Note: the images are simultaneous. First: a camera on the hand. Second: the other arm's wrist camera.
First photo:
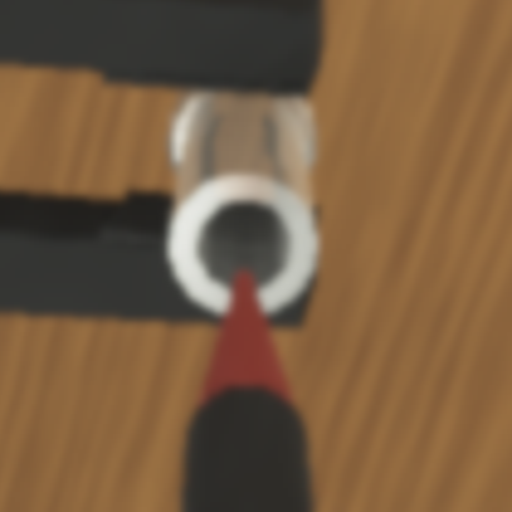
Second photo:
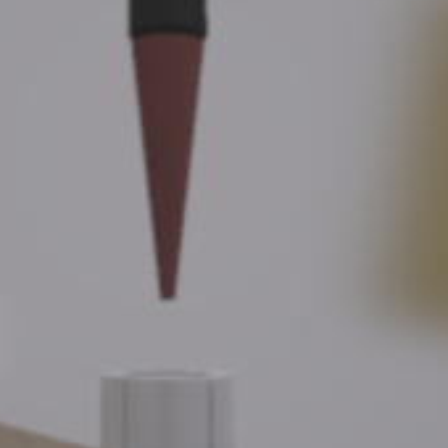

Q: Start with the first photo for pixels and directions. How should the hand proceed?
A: It's lined up and straight, so slide it straight in.
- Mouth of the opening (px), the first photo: x=243, y=245
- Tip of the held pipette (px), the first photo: x=244, y=278
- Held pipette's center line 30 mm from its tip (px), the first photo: x=246, y=439
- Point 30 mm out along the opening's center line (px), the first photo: x=245, y=388
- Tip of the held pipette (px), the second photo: x=167, y=299
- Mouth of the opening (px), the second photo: x=167, y=373
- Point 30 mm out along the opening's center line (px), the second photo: x=167, y=109
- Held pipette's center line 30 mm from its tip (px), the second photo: x=167, y=43
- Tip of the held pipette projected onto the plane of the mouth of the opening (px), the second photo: x=167, y=373
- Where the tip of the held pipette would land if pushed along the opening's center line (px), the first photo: x=243, y=245
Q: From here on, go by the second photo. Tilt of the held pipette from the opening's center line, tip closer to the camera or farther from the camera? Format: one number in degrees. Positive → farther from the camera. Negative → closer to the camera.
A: 0
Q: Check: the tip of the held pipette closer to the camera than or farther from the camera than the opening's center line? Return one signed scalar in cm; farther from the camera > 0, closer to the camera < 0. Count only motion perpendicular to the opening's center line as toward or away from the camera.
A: 0.00
